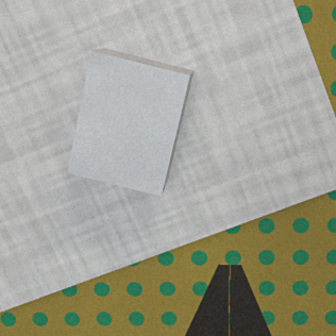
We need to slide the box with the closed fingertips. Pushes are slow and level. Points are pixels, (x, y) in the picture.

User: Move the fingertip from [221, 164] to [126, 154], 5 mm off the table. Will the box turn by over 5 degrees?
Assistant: Yes.
